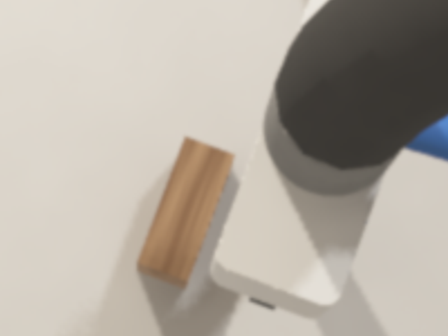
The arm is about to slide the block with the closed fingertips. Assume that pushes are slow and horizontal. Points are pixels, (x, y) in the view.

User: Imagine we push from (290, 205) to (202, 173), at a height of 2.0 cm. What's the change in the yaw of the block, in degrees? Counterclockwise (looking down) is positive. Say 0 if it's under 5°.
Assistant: 25

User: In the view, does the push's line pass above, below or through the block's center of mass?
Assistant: Above it

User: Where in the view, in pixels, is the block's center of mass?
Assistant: (185, 213)
